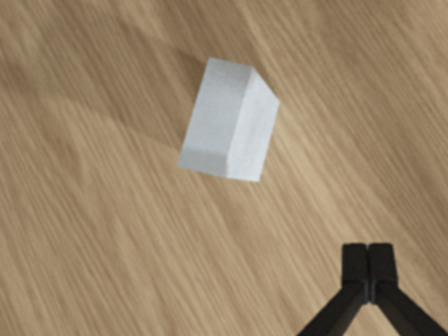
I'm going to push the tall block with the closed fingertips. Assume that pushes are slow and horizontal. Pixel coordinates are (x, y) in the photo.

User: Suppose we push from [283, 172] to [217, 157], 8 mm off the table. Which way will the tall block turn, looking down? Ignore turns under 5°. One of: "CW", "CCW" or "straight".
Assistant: CW
